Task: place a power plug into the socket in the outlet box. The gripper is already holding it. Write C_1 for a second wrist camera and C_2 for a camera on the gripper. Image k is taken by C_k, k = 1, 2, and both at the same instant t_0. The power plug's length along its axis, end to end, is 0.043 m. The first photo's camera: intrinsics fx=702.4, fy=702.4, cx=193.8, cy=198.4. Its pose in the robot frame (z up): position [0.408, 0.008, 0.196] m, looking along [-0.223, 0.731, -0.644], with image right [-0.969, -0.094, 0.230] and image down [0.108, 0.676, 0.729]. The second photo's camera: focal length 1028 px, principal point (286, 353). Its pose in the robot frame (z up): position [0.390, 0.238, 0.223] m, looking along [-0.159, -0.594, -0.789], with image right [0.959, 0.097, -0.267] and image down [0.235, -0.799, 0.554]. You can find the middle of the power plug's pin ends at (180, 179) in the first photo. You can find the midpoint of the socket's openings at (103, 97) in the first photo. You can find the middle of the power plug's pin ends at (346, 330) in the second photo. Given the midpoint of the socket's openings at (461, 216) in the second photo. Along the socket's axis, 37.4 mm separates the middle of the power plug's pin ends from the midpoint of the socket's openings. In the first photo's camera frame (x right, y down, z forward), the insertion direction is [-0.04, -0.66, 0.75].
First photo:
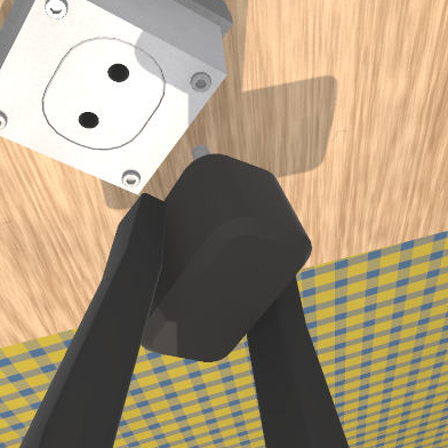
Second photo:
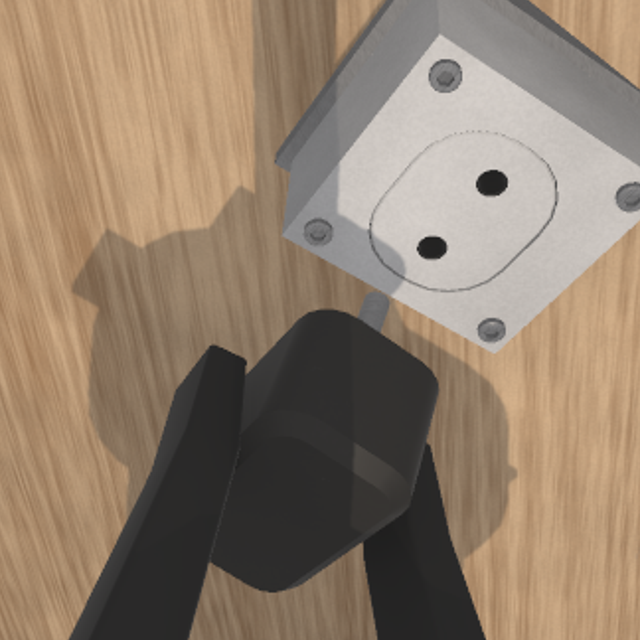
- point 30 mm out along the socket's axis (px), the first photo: (96, 160)
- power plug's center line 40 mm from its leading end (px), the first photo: (223, 293)
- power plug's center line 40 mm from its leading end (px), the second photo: (281, 505)
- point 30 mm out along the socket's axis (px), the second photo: (469, 312)
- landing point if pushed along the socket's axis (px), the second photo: (353, 208)
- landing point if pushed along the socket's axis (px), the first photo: (177, 97)

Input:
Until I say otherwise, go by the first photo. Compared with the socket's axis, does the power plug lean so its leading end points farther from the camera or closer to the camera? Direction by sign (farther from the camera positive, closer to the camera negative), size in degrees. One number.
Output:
2

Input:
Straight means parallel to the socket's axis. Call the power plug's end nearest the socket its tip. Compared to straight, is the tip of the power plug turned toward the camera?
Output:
No

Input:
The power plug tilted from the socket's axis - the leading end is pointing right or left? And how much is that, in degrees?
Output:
left, 12°

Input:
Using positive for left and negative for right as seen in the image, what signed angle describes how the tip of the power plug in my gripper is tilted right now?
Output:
12°

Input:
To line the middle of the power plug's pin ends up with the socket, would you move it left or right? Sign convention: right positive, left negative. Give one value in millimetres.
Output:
-22

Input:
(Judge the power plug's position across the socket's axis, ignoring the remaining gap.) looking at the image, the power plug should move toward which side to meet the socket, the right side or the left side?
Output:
the left side

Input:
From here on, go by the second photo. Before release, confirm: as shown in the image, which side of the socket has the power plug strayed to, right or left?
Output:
Left
